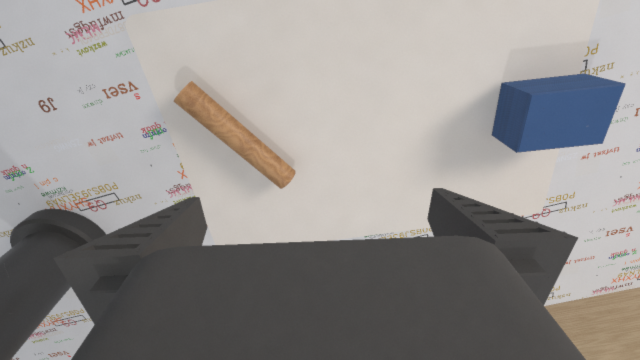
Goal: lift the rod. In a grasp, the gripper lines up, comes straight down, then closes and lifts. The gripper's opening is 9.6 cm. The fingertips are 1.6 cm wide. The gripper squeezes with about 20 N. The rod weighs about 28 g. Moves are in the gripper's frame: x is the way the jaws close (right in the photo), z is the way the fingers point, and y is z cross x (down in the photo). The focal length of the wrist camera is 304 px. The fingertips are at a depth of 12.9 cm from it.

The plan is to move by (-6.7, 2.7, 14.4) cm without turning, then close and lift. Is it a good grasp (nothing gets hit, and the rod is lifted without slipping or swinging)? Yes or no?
No

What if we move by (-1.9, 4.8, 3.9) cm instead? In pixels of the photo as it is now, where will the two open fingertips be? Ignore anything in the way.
(208, 240) and (364, 234)
